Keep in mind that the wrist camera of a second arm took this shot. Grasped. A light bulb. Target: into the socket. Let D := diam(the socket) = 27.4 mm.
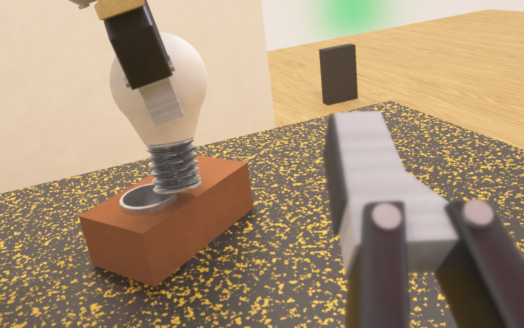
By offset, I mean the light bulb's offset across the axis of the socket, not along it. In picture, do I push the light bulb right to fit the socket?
No
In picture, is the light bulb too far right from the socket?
Yes
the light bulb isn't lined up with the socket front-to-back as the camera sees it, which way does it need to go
back, away from the camera
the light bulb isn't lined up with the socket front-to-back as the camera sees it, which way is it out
forward, toward the camera
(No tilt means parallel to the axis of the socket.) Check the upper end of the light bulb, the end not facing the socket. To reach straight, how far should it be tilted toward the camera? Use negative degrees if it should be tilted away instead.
11°
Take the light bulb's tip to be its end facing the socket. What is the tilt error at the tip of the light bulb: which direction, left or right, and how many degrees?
Left, 2°
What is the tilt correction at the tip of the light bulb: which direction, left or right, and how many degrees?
Right, 2°
